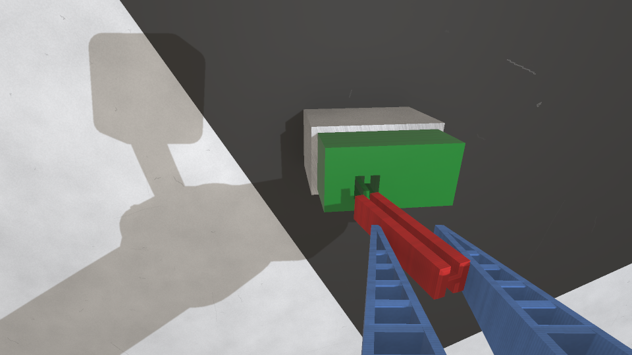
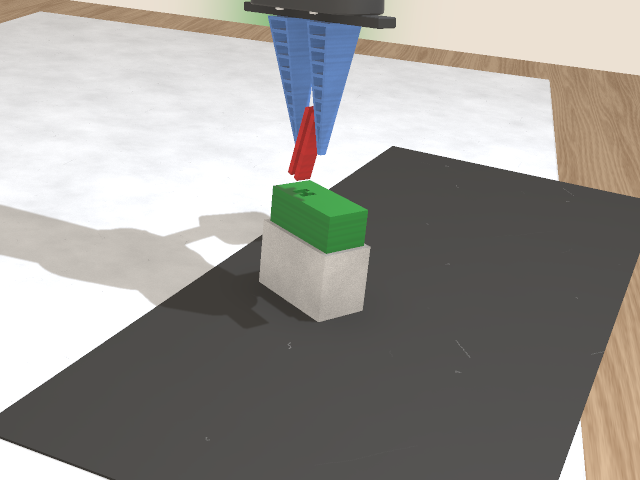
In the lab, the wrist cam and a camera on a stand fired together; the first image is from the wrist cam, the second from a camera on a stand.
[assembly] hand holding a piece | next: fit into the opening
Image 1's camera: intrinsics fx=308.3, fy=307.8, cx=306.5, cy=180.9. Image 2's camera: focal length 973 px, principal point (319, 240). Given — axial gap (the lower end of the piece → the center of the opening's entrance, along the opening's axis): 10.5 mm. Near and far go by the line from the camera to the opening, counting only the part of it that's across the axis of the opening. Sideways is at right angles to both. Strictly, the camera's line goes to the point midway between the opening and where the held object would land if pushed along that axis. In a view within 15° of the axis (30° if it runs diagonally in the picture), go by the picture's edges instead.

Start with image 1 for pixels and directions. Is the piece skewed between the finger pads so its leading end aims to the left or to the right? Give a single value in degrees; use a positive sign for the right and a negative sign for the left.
-21.0
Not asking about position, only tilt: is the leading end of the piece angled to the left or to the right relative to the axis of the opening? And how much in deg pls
left, 12.6°
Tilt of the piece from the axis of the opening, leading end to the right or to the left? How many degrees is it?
left, 12.6°
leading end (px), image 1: (364, 204)
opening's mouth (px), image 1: (366, 187)
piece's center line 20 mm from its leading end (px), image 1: (393, 229)
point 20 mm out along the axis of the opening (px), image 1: (381, 208)
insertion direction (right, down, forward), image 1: [-0.10, -0.40, 0.91]
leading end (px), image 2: (298, 176)
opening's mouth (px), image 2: (304, 192)
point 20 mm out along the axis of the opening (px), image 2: (307, 163)
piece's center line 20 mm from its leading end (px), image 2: (306, 149)
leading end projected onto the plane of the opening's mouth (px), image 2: (297, 191)
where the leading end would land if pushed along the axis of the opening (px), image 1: (358, 193)
